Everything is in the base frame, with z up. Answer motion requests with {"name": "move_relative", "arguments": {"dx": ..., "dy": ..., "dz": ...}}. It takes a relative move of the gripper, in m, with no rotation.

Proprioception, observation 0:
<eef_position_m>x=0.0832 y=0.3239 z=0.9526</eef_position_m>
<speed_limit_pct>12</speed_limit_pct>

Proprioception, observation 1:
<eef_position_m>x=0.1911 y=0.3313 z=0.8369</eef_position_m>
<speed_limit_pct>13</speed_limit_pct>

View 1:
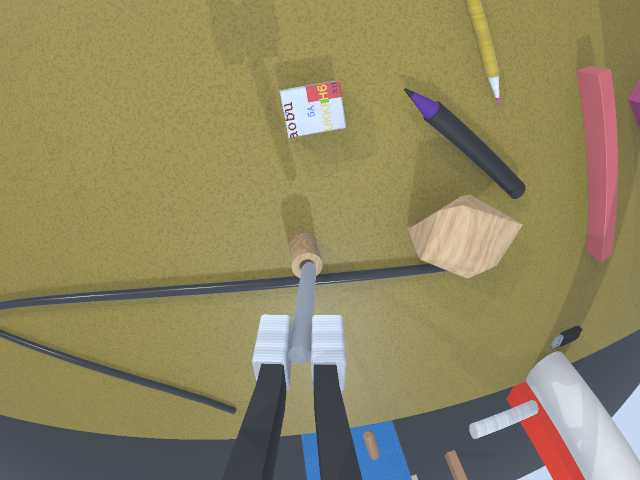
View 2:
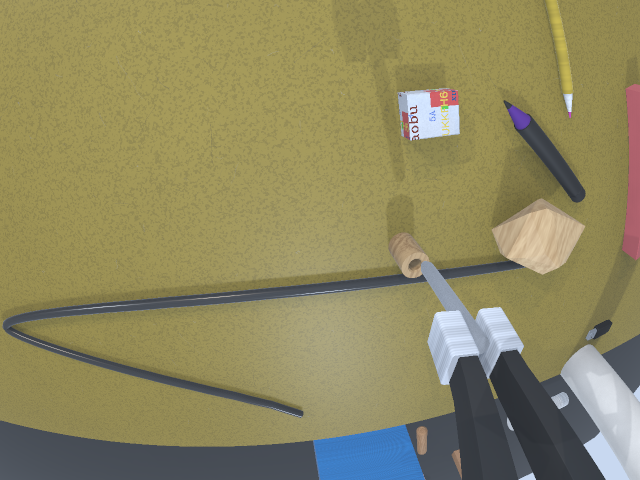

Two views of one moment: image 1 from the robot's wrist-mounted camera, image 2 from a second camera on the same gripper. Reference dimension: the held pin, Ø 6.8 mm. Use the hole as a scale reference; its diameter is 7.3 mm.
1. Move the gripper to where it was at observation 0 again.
{"name": "move_relative", "arguments": {"dx": -0.1079, "dy": -0.0074, "dz": 0.1157}}
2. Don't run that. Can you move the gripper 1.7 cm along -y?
{"name": "move_relative", "arguments": {"dx": 0.0000, "dy": -0.0170, "dz": 0.0000}}
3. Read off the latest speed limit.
13%
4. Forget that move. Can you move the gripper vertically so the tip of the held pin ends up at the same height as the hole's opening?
{"name": "move_relative", "arguments": {"dx": 0.0000, "dy": 0.0000, "dz": -0.0100}}
